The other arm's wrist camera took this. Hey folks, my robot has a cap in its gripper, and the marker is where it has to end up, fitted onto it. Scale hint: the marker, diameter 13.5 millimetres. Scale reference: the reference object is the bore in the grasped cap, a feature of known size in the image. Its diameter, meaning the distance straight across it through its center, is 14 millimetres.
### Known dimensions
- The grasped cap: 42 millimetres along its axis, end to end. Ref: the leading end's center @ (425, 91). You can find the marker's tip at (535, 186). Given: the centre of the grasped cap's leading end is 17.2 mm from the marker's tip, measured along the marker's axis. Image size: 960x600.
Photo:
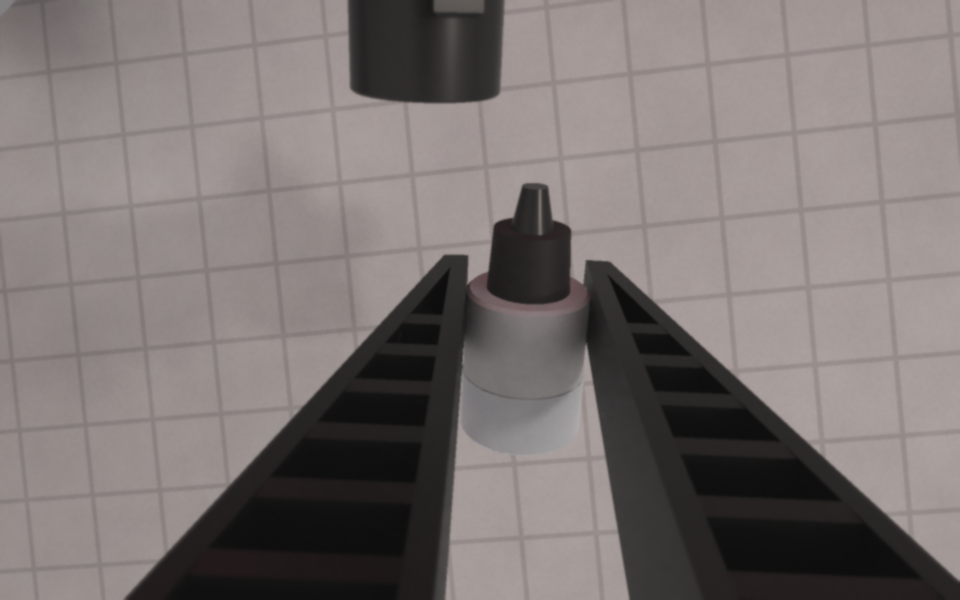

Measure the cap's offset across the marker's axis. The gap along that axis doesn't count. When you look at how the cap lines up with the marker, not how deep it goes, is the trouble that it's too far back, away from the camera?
No
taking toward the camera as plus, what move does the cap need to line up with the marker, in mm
-27.3 mm
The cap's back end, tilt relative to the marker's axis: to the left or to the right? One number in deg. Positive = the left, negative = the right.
0
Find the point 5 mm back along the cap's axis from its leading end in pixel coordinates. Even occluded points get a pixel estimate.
(426, 45)
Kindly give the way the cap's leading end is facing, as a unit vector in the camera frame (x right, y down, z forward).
[-0.04, 0.92, 0.39]
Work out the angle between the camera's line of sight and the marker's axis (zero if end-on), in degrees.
76°
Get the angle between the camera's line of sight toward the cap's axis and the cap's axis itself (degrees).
82°
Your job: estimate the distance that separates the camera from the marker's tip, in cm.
12.1 cm
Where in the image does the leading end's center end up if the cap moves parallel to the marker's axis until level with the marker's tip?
(423, 237)
